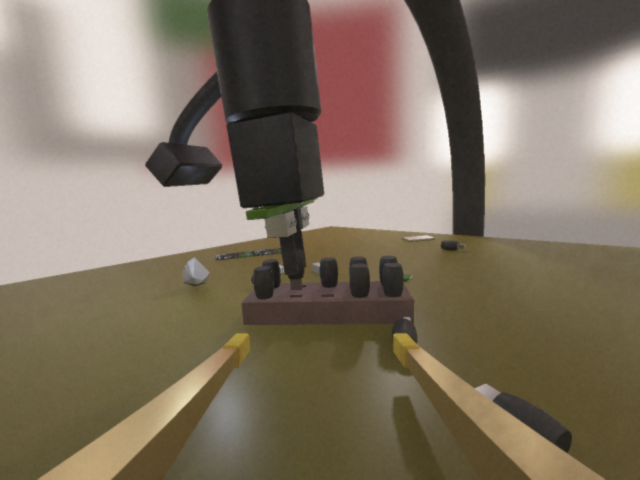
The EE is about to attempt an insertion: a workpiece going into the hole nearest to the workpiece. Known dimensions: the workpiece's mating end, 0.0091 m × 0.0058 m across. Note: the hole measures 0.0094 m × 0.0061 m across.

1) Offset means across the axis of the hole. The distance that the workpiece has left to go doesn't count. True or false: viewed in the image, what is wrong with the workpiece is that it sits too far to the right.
False
